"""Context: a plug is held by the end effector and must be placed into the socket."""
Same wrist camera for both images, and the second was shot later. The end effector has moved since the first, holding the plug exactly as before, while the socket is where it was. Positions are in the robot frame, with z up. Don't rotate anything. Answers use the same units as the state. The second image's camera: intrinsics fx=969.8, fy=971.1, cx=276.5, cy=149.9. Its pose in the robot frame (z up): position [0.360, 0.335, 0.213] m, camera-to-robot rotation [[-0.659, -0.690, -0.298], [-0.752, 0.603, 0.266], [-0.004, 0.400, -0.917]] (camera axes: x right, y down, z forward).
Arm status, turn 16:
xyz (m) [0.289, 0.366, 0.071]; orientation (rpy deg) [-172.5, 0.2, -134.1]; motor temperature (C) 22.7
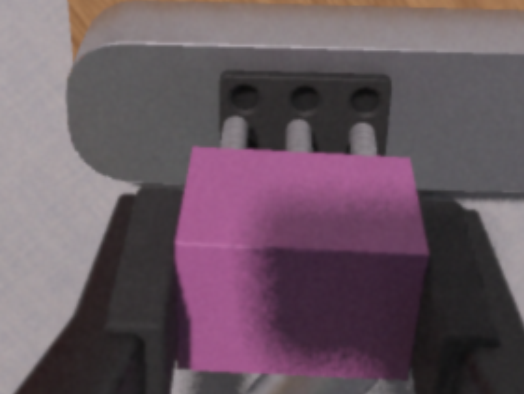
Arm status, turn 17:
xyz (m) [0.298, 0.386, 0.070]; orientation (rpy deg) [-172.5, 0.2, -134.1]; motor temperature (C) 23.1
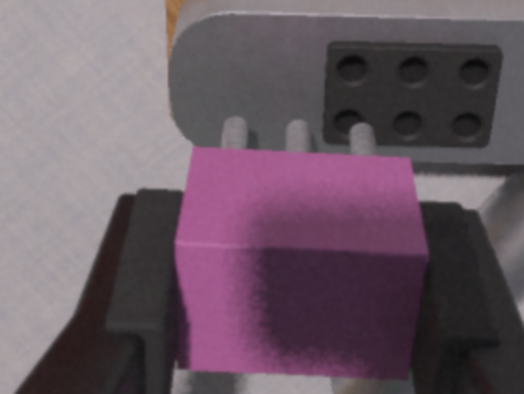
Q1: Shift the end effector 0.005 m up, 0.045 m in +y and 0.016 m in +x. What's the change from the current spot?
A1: [0.016, 0.045, 0.005]
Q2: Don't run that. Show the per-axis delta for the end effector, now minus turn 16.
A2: [0.009, 0.020, -0.001]
